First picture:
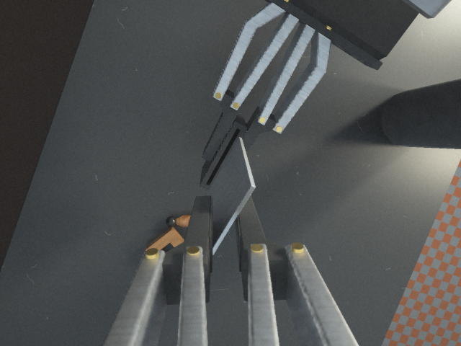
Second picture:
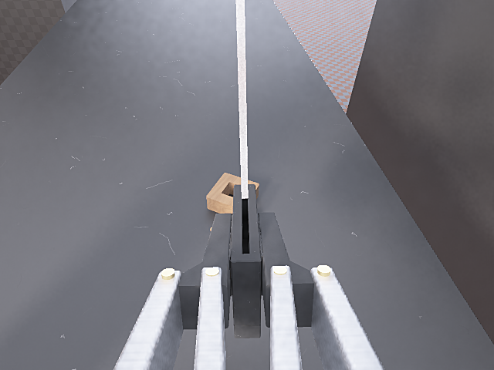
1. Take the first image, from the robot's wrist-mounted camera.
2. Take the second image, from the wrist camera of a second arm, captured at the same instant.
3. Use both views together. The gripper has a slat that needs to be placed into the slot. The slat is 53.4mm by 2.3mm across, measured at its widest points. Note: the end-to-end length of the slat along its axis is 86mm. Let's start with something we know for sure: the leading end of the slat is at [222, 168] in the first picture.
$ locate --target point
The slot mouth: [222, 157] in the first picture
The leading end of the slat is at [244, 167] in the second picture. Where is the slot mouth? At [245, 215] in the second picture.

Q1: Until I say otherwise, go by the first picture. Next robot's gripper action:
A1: It's lined up and straight, so guide it straight in.

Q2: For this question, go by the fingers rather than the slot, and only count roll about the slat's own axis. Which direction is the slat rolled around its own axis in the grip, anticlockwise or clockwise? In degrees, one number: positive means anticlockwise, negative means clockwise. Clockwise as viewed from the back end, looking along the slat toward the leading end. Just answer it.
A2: -30
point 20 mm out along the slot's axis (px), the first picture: [222, 166]
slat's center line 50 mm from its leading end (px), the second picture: [241, 40]
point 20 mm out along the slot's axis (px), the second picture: [244, 177]
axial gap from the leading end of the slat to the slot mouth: 25 mm
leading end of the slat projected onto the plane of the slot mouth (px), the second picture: [245, 215]
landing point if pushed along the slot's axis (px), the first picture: [222, 157]
